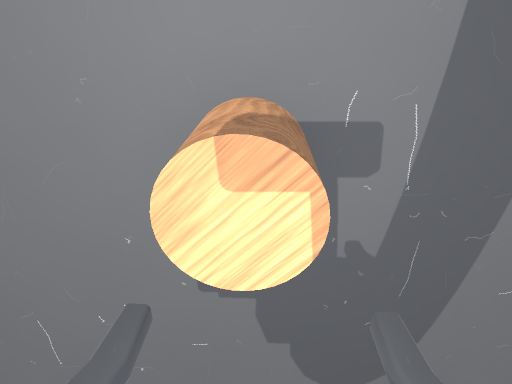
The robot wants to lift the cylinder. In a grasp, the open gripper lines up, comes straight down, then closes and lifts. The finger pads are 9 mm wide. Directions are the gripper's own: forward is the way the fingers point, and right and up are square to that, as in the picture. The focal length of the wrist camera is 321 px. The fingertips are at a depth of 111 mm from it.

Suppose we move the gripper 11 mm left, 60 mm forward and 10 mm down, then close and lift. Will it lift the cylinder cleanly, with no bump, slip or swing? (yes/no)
no

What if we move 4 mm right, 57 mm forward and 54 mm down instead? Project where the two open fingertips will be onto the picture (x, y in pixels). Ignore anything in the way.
[202, 306] and [333, 310]

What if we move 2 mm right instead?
[156, 314] and [376, 321]

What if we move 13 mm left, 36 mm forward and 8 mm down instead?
[150, 266] and [315, 271]

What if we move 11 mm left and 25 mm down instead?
[131, 362] and [330, 369]

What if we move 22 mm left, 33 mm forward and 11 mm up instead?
[121, 234] and [299, 239]

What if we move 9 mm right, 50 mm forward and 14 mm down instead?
[203, 259] and [354, 263]

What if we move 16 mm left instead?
[105, 312] and [323, 320]

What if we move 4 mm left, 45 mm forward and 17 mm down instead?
[178, 269] and [331, 274]
